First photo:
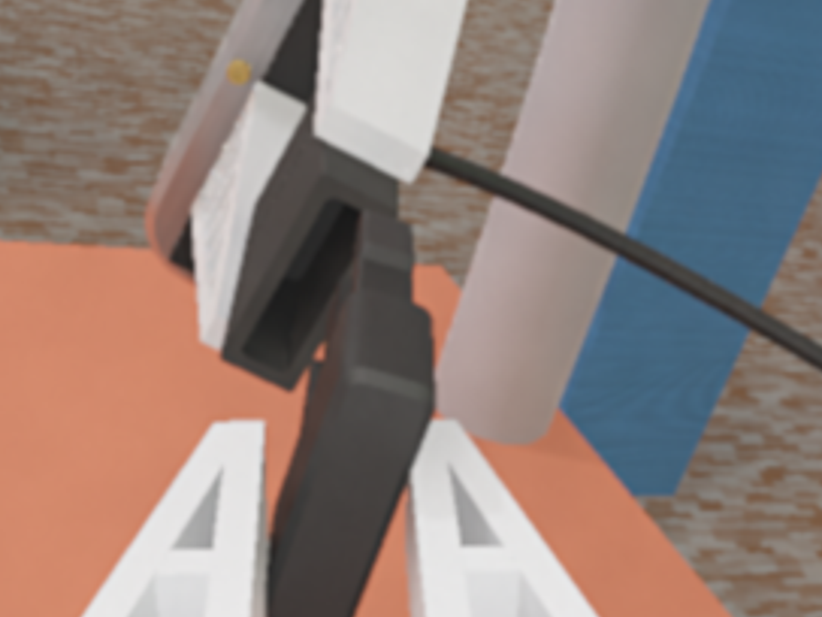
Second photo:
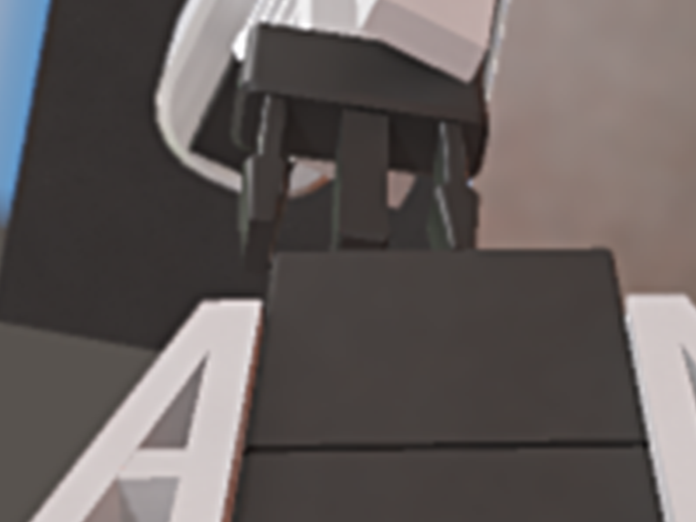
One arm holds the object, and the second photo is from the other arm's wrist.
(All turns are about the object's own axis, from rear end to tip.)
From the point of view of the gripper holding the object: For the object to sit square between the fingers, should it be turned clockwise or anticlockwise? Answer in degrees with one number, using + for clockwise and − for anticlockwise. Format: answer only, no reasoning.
-17.9

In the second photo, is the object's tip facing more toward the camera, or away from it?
Toward

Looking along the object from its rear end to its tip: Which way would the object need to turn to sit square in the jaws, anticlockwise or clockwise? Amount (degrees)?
17.9° anticlockwise

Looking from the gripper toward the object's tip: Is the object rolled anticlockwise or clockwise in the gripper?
Clockwise

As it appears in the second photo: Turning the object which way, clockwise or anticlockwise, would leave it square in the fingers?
Clockwise
